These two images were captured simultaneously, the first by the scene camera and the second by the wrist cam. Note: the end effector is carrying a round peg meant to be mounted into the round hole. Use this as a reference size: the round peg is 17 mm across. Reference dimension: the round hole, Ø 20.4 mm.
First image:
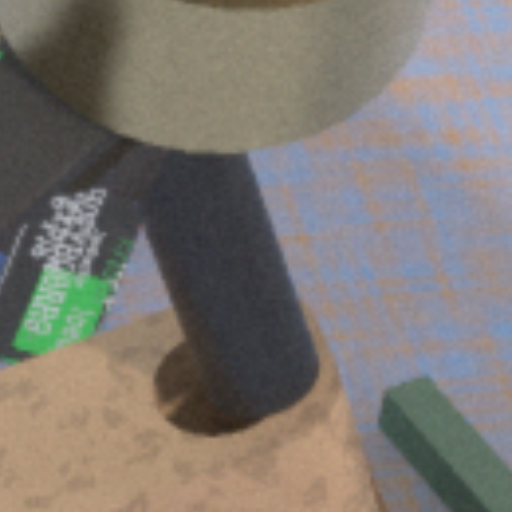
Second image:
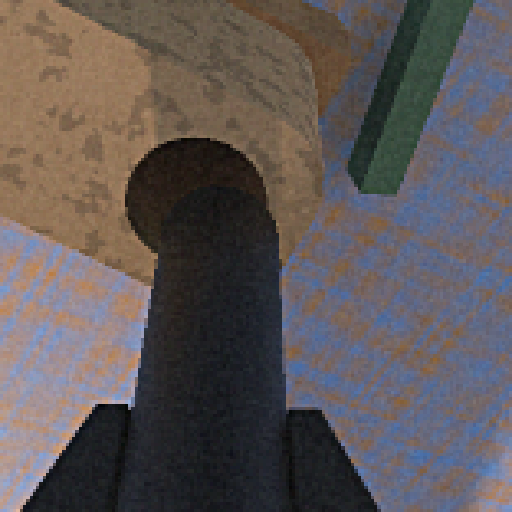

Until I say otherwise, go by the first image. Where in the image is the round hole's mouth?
x=221, y=380
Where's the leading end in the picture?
x=263, y=378
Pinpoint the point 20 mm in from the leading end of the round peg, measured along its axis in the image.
x=229, y=284
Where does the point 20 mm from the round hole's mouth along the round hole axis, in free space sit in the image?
x=194, y=291
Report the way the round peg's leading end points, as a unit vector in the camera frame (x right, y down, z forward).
[0.35, 0.71, 0.62]
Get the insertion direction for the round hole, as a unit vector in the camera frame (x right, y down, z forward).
[0.30, 0.67, 0.67]
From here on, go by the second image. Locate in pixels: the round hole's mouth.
x=196, y=203
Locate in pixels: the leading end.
x=219, y=238
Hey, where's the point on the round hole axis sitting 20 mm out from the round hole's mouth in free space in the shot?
x=189, y=270
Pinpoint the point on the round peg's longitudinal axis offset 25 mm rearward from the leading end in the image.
x=215, y=315
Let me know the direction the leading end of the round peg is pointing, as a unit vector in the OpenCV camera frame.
[0.01, -0.45, 0.89]
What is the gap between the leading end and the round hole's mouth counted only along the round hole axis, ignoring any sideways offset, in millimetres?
0.7
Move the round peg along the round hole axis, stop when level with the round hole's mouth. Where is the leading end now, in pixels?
x=220, y=236
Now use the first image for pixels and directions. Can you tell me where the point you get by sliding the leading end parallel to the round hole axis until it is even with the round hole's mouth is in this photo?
x=264, y=381
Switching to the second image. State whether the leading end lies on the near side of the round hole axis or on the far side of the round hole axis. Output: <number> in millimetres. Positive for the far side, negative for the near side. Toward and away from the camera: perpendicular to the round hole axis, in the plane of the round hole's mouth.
+4.9
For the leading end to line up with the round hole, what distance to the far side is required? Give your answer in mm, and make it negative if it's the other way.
-4.9
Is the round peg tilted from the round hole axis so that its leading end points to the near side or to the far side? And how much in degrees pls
4 deg to the far side
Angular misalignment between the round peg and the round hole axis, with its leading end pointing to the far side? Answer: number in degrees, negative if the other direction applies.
+4
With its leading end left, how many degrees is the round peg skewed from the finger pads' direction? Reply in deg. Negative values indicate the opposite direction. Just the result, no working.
+1
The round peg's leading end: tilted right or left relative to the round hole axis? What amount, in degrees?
0 deg
